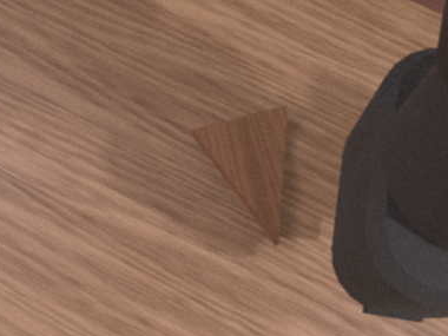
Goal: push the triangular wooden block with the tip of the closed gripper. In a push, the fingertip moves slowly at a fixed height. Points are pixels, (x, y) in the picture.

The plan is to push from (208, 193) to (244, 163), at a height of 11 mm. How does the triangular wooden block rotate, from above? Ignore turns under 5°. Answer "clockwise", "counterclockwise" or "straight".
straight
